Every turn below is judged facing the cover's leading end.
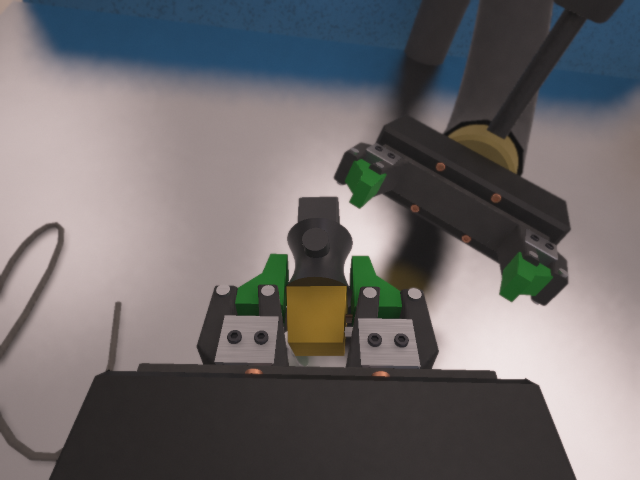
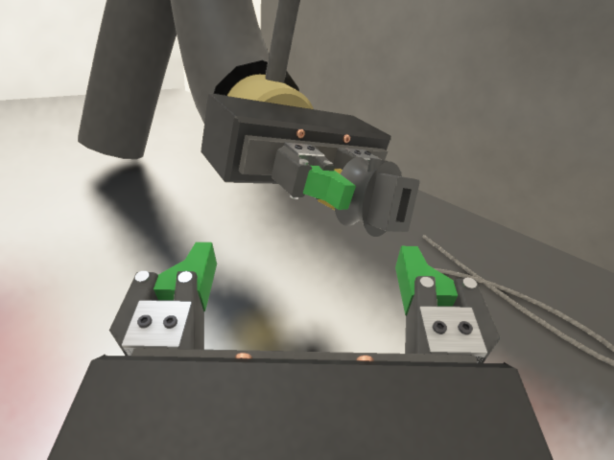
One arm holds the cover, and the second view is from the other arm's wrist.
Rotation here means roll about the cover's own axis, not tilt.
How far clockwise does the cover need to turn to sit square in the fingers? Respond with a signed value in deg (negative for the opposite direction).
-5.2
